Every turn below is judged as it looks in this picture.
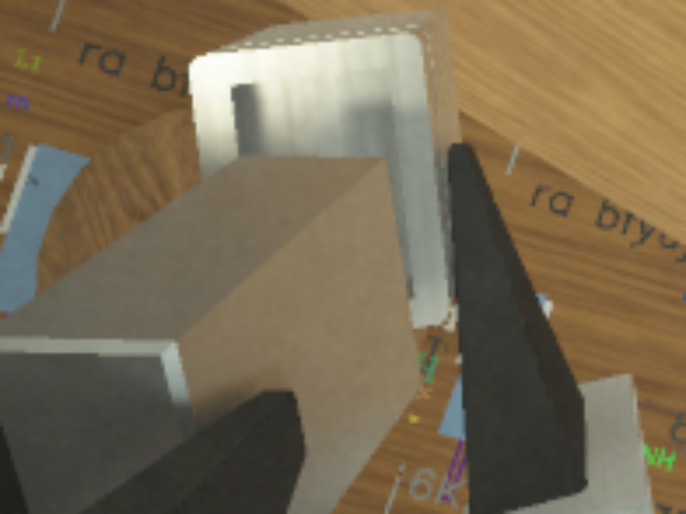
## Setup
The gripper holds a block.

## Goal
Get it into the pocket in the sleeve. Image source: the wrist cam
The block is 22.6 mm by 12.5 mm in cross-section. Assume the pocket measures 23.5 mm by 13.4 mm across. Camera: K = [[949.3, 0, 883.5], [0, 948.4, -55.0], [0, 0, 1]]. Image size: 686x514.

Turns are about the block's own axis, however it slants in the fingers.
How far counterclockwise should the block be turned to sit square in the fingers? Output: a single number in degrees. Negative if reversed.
0
